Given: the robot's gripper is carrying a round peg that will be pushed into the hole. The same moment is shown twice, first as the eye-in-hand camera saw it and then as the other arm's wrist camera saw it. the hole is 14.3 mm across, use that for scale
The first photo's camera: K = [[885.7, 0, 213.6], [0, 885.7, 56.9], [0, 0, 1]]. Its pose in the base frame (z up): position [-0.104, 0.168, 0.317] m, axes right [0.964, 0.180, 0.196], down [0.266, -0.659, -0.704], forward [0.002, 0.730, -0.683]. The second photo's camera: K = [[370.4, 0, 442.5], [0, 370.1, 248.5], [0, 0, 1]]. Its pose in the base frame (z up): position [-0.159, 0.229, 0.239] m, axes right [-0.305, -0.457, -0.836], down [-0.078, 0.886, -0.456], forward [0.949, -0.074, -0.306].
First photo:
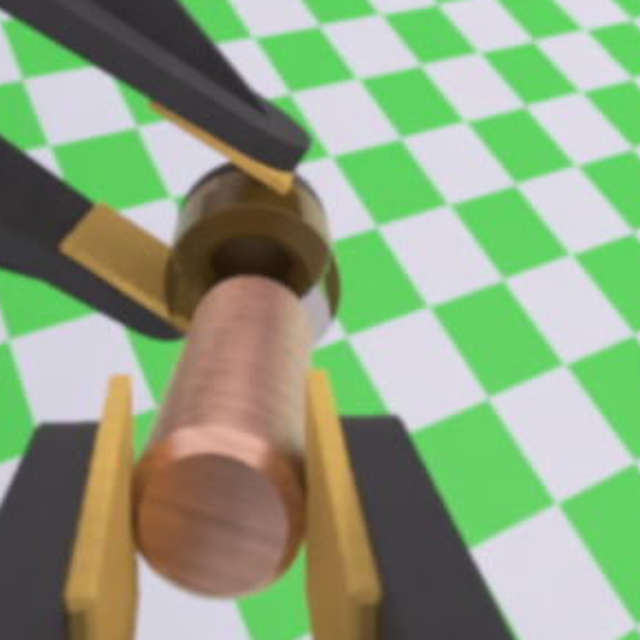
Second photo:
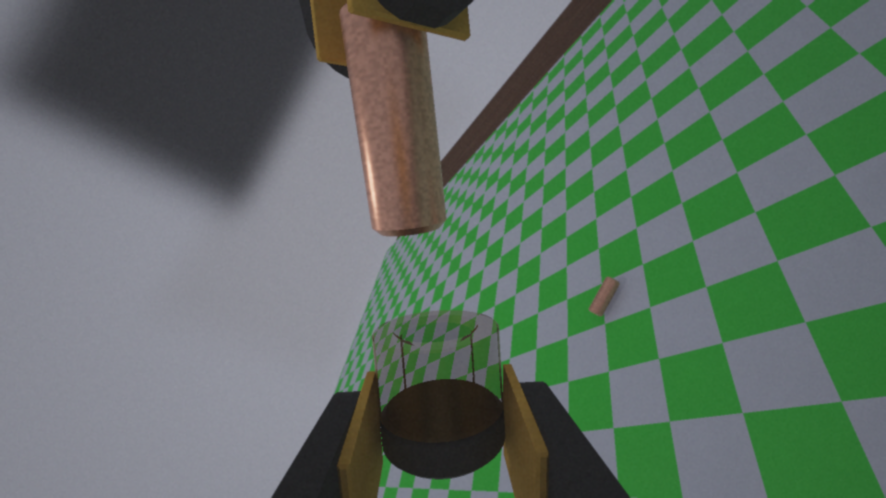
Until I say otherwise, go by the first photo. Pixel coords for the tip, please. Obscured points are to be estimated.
(252, 330)
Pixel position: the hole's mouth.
(251, 289)
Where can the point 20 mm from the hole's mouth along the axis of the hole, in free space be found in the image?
(251, 362)
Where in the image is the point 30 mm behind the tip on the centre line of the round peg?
(224, 466)
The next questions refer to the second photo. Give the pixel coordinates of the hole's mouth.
(435, 327)
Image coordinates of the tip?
(410, 230)
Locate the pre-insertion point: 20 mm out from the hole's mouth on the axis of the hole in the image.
(427, 226)
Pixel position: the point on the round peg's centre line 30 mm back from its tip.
(388, 57)
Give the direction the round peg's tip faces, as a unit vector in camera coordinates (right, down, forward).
[0.11, 0.97, 0.22]
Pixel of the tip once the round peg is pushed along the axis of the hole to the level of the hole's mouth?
(418, 331)
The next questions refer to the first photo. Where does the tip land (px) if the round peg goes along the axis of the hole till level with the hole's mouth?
(252, 264)
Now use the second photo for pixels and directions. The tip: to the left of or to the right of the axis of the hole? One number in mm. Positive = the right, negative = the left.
-3.4
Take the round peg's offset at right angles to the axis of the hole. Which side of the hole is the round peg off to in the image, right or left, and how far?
Left, 3.4 mm
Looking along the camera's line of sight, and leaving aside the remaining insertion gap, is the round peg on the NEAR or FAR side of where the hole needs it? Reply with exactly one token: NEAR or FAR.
NEAR
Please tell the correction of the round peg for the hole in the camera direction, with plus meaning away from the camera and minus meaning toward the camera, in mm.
+1.8 mm
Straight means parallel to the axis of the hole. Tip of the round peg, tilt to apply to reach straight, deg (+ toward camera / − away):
7°
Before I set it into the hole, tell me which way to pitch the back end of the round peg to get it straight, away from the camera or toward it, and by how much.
Away from the camera by 7°
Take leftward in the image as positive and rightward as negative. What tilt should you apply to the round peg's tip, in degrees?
3°
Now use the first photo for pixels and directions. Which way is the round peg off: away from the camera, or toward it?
toward
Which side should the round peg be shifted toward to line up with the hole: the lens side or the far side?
the far side
